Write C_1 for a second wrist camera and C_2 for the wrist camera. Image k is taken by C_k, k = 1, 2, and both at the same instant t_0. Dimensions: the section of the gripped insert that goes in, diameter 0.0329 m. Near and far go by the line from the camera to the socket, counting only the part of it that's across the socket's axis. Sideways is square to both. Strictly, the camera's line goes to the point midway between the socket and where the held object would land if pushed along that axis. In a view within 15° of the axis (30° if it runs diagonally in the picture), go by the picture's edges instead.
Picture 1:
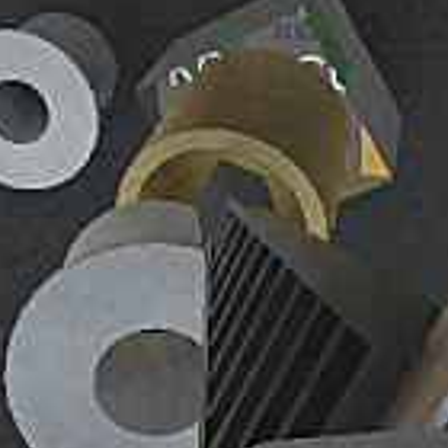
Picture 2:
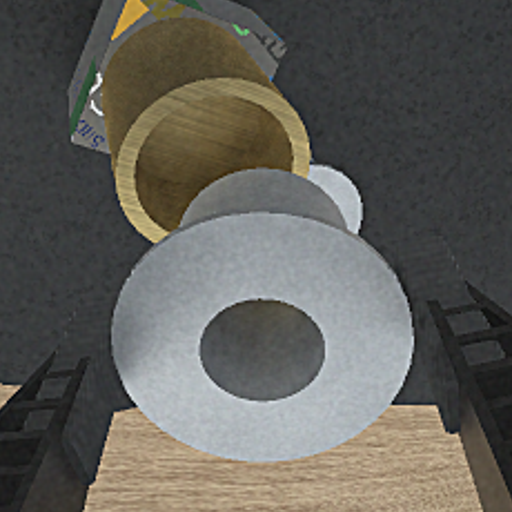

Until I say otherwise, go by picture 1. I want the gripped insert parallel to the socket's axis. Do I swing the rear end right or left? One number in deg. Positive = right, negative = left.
-12
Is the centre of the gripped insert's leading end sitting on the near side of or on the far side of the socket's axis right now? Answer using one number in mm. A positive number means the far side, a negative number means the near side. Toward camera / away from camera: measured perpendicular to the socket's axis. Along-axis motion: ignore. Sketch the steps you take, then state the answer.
Picture 1: leading end at (154, 287), socket at (219, 228)
Picture 2: leading end at (263, 250), socket at (215, 172)
Let g be the gap along the axis, d the offset away from picture 1's camera, and s the offset to the right in picture 1
s ≈ -6.1 mm
In picture 1 it looks 14.3 mm out along the axis: 0.53 g + 0.85 d + 0.03 s = 14.3
In picture 2 it looks 1.9 mm across the axis (right is positive): 0.99 d + 0.16 s = 1.9
Solving: g = 22.7 mm, d = 2.9 mm
=> 2.9
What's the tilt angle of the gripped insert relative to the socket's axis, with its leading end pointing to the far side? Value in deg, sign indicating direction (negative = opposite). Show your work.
Leading end at (154, 287)
30 mm back along its center line: (155, 372)
If it were straight, that would be at (100, 392)
The difference has a component of 35.3 px to the near side
At about 4.87 px/mm, that's 35.3 / 4.87 = 7.2 mm
Its rear end leans asin(7.2 / 30) = 14° that way, so its leading end points to the far side
=> 14
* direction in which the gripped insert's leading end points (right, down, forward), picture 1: [0.00, -0.44, 0.90]
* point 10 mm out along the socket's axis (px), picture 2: (226, 195)
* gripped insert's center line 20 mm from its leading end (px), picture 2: (262, 305)
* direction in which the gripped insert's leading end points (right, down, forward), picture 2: [-0.02, -0.37, 0.93]
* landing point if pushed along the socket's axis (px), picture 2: (234, 191)
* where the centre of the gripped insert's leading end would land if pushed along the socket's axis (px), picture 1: (185, 226)
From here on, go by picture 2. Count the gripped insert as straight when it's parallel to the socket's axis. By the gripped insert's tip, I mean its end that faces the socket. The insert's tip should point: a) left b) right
a
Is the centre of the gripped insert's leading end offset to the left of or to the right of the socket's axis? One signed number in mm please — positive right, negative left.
1.8
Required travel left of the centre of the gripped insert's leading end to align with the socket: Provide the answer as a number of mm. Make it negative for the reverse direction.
1.8
